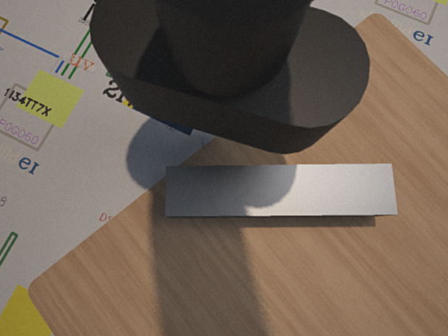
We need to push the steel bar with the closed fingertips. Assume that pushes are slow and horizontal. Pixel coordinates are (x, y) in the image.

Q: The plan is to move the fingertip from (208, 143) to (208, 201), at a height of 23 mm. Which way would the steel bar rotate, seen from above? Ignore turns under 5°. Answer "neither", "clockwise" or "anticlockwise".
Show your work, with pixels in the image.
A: In the image, it goes mostly down.
The center of mass is at (275, 192).
The push's line passes left of the center of mass.
Pushing down, left of the center of mass, turns it counterclockwise.
Answer: anticlockwise
